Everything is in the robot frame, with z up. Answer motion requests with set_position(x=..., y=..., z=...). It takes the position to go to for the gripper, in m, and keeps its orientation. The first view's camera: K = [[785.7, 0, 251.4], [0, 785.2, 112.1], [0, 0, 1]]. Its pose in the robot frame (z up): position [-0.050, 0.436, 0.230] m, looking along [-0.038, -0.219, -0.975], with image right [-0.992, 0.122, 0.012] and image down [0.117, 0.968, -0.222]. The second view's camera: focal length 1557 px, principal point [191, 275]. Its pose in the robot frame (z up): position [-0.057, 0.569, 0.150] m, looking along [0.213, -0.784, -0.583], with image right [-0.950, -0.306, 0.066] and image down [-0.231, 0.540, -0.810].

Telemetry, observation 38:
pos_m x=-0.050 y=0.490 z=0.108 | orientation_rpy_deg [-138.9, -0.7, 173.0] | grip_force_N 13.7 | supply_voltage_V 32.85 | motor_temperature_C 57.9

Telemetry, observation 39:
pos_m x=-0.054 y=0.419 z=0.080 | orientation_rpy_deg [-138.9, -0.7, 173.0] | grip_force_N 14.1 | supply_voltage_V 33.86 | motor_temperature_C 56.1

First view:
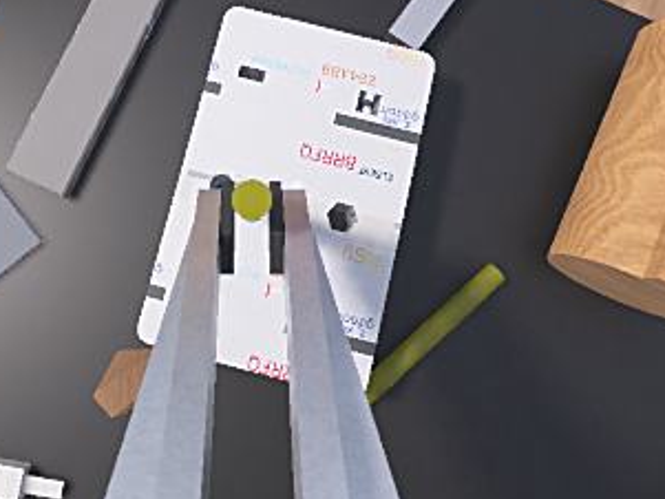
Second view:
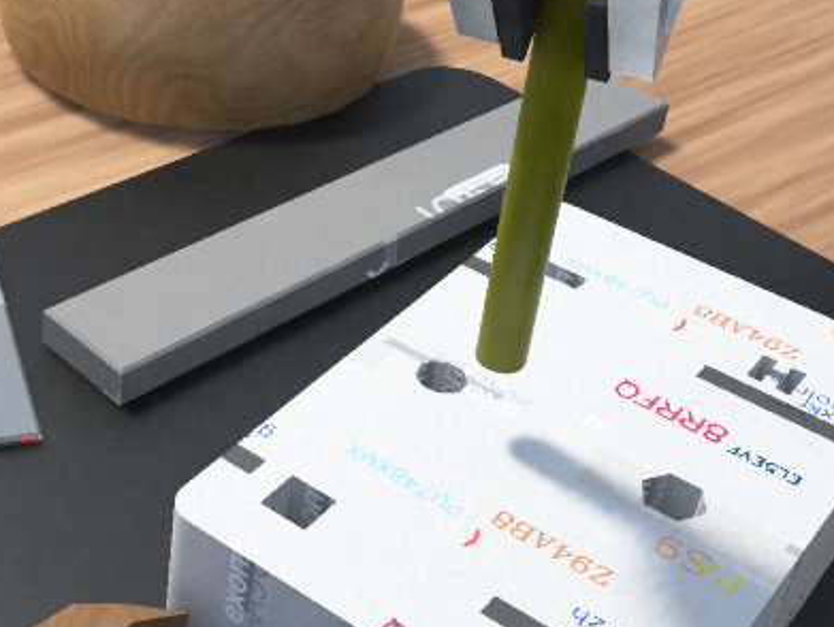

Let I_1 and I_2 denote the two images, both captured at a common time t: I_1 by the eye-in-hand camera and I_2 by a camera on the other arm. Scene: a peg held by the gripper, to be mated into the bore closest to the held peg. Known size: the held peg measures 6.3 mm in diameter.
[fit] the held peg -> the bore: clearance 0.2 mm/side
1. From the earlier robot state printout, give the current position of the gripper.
x=-0.054 y=0.419 z=0.080

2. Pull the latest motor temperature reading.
56.1 C

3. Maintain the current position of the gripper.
set_position(x=-0.054, y=0.419, z=0.080)

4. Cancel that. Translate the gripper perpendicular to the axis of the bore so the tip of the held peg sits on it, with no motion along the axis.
set_position(x=-0.047, y=0.411, z=0.080)
